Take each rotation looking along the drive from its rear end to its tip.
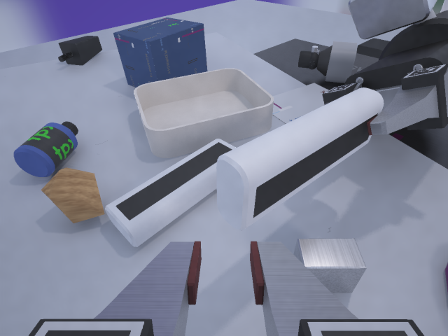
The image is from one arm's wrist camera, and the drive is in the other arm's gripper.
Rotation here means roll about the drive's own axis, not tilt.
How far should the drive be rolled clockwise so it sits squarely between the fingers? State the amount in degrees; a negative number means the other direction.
28
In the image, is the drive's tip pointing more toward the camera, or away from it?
Toward
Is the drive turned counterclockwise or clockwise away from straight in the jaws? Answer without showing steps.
Counterclockwise
